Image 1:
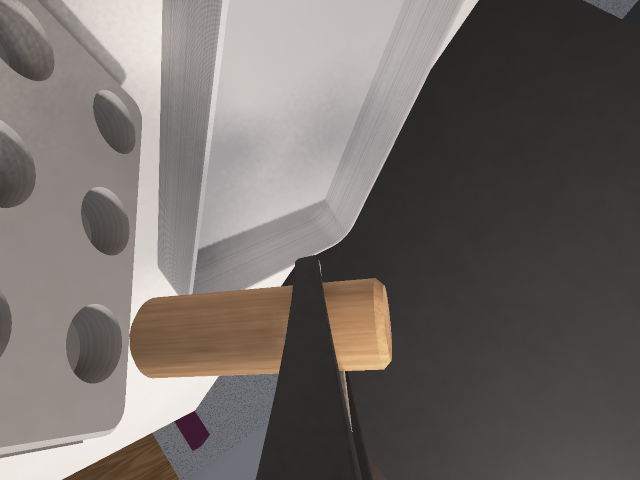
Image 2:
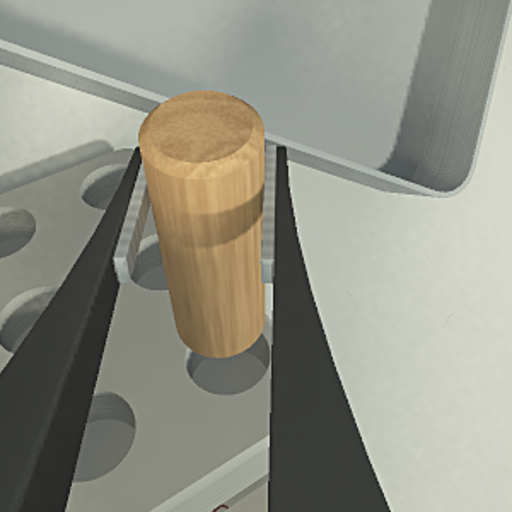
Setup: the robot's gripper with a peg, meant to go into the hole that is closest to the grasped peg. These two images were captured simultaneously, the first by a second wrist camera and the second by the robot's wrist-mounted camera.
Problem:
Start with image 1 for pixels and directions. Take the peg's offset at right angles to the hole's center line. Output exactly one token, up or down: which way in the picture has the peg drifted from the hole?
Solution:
down

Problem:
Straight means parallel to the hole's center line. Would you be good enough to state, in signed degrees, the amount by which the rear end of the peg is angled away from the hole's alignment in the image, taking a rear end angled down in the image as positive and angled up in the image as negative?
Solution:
+4°

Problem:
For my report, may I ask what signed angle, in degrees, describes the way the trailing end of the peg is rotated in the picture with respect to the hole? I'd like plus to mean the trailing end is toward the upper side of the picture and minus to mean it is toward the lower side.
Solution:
-4°

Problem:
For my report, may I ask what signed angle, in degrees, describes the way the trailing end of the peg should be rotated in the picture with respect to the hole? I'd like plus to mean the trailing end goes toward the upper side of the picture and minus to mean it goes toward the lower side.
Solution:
+4°

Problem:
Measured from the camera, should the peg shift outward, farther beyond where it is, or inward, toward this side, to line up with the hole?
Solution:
Outward

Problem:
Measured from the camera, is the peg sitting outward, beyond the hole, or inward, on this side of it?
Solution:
Inward

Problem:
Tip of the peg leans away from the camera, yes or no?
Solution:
Yes

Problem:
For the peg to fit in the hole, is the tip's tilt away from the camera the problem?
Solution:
Yes
